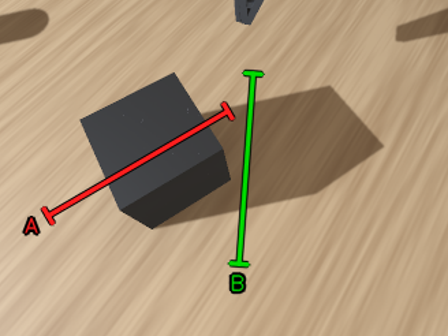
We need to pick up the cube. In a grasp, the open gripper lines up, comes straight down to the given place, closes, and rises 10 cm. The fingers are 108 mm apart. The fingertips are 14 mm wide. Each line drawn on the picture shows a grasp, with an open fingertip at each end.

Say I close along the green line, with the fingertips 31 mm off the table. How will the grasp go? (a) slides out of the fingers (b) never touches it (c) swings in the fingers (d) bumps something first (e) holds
b
